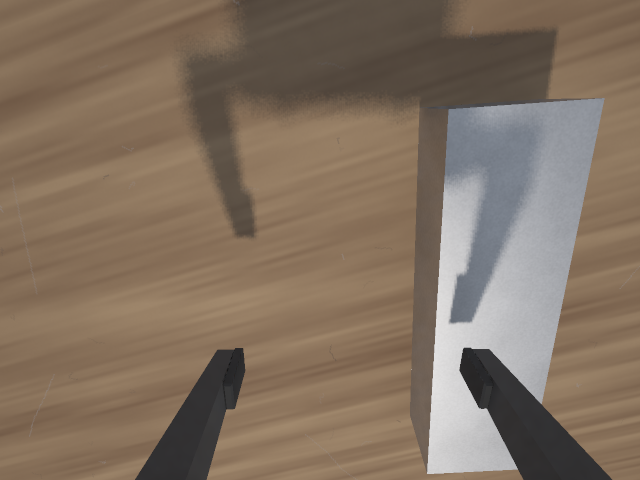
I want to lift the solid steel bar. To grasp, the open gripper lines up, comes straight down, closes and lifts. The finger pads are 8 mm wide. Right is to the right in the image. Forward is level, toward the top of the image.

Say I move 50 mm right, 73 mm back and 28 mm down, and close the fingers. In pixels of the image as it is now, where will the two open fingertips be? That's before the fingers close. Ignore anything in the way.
(382, 450) and (524, 449)

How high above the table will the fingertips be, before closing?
12 mm

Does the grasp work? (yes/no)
no
